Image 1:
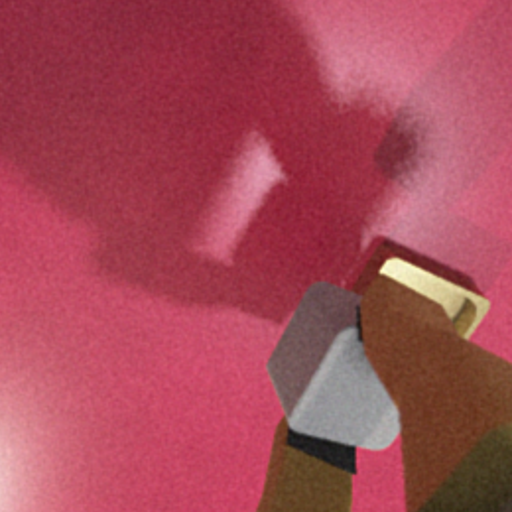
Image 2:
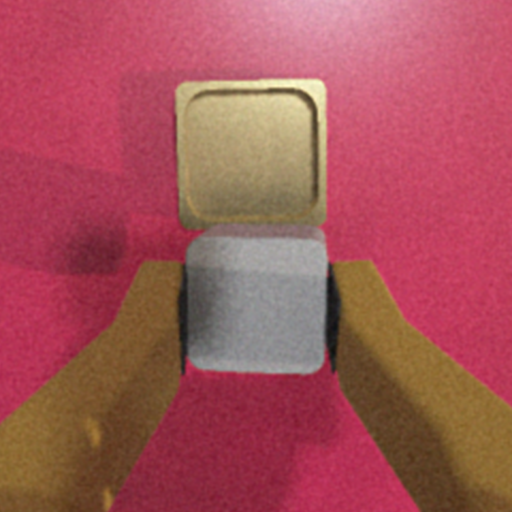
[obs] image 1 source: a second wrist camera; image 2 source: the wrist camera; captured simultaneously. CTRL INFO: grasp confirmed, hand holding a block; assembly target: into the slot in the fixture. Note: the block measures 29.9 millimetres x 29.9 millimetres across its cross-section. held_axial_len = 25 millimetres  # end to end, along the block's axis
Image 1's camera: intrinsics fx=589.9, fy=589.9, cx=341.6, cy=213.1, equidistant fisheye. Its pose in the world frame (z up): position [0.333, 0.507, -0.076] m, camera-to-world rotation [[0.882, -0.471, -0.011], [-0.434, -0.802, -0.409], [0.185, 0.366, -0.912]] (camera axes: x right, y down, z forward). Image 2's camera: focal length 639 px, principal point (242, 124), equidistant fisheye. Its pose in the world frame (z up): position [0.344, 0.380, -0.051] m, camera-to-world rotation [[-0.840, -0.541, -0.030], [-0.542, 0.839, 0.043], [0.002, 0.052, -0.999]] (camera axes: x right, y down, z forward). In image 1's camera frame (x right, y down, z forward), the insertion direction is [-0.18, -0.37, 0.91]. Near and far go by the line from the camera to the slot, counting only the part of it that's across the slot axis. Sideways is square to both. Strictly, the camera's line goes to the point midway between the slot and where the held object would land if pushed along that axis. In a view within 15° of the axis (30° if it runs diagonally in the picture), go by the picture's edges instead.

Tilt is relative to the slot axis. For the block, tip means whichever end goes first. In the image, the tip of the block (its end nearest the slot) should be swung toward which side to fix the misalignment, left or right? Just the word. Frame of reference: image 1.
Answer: right
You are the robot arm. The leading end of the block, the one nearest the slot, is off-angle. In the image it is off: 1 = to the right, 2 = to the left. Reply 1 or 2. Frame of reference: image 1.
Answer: 2
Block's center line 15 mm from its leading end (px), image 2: (259, 297)
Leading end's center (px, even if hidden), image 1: (334, 342)
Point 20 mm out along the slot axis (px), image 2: (253, 163)
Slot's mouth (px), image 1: (410, 332)
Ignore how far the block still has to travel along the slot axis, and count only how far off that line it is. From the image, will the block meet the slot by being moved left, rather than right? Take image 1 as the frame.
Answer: No
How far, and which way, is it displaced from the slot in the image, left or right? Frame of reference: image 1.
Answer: 21.1 mm left
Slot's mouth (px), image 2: (252, 155)
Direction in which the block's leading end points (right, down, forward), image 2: [0.12, 0.04, 0.99]
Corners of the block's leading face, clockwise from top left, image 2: (207, 225), (324, 226), (321, 340), (207, 336)
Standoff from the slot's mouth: 19.7 mm
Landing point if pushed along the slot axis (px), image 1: (322, 305)
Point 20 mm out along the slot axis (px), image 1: (429, 369)
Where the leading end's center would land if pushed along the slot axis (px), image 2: (262, 263)
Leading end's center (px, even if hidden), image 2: (264, 283)
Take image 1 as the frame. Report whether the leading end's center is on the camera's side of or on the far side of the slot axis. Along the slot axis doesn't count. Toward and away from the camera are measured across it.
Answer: Camera's side
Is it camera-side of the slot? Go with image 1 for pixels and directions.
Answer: Yes.
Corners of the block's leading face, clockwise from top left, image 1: (314, 278), (403, 313), (352, 398), (262, 371)
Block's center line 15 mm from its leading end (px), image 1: (353, 372)
